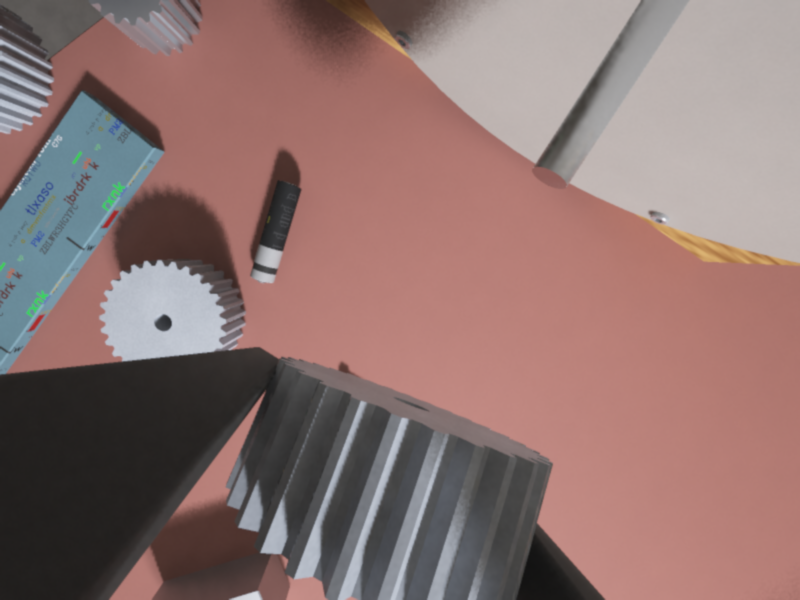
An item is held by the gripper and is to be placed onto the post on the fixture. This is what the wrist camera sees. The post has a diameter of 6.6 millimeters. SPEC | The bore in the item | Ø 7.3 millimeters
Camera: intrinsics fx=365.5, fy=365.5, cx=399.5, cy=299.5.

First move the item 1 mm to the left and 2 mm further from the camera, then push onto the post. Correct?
No. That move goes the wrong way. Swing the item's back end 14 deg to the left and 14 deg further from the camera, pivoting on its leading end. Move the item 1 mm to the left and 2 mm nearer to the camera. Then push it straight on.
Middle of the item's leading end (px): (411, 404)
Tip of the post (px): (549, 178)
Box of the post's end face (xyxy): [531, 166, 566, 189]
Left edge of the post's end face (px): (532, 169)
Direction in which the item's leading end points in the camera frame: [0.35, -0.92, 0.17]
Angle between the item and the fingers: 68 deg
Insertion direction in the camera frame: [0.53, -0.84, -0.11]
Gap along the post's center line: 47 mm
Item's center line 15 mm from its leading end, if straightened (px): (370, 467)
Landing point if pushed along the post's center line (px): (554, 185)
